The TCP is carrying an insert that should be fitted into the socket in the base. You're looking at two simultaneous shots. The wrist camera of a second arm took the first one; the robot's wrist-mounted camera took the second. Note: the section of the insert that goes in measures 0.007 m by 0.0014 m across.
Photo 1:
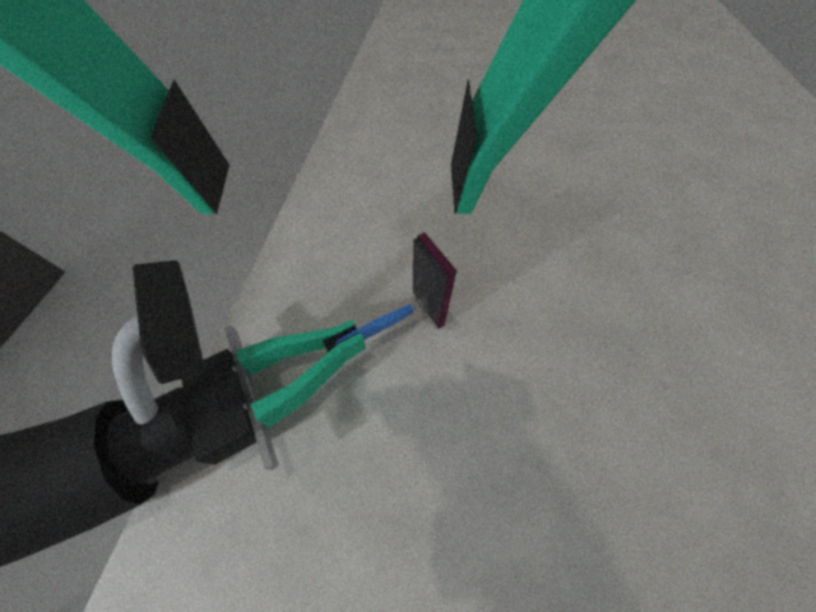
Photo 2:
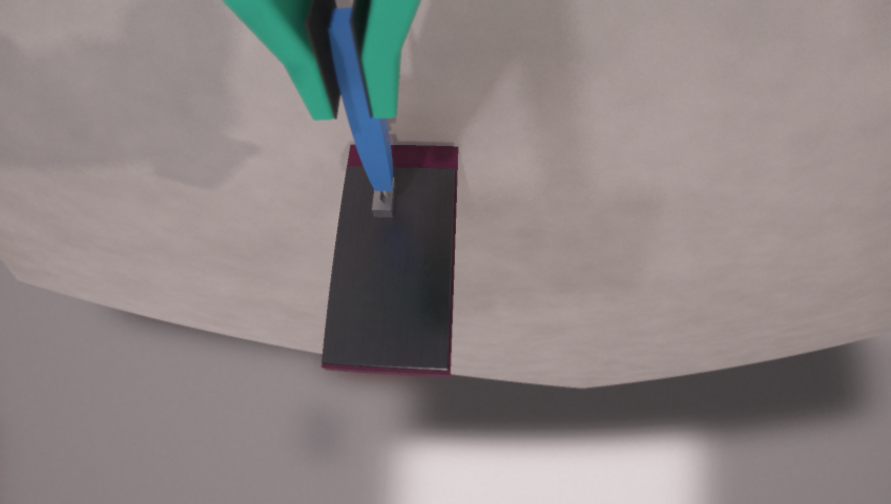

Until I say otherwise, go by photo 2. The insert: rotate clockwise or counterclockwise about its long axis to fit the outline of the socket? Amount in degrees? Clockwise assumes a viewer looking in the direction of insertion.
clockwise, 2°
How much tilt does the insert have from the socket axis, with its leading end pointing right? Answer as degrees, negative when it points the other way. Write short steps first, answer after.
Leading end at [385, 188]
50 mm back along its center line: [363, 100]
If it were straight, that would be at [365, 97]
The difference has a component of 2.5 px left
At about 3.79 px/mm, that's 2.5 / 3.79 = 0.7 mm
Its back end leans asin(0.7 / 50) = 1° that way, so its leading end points right
Final answer: 1
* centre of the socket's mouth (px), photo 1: [420, 305]
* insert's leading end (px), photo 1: [416, 306]
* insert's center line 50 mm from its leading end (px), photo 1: [368, 330]
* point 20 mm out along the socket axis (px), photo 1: [401, 315]
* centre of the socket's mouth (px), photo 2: [383, 193]
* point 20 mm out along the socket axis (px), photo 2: [376, 163]
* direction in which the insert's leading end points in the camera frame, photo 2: [0.01, 0.35, 0.94]
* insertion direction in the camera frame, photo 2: [0.00, 0.37, 0.93]
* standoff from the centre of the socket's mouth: 3.6 mm
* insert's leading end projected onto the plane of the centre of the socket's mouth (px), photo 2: [387, 193]
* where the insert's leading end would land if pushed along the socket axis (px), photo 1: [420, 304]
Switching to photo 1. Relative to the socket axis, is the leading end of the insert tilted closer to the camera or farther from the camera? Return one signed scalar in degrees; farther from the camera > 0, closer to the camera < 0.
1
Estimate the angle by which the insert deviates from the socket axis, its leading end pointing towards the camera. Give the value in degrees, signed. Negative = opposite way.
-1
